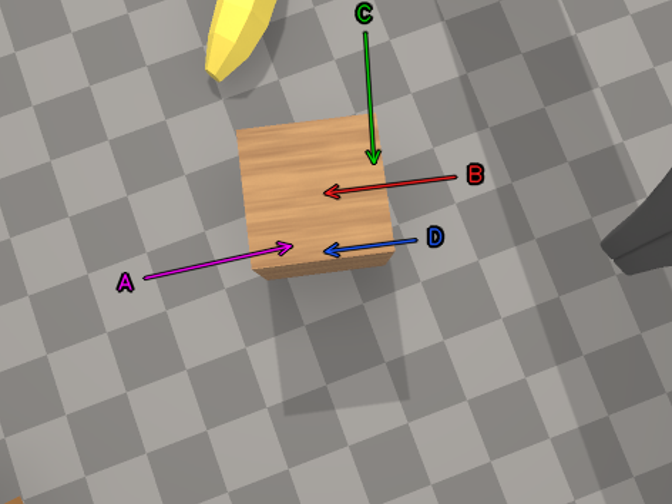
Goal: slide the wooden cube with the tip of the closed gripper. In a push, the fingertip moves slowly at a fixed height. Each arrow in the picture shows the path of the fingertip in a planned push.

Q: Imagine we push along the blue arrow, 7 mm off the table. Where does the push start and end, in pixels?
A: From [415, 240] to [326, 251]

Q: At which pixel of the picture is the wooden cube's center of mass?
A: [316, 203]

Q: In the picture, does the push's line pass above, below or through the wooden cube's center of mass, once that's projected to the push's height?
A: Below it

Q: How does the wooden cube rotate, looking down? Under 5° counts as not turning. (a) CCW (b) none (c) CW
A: c
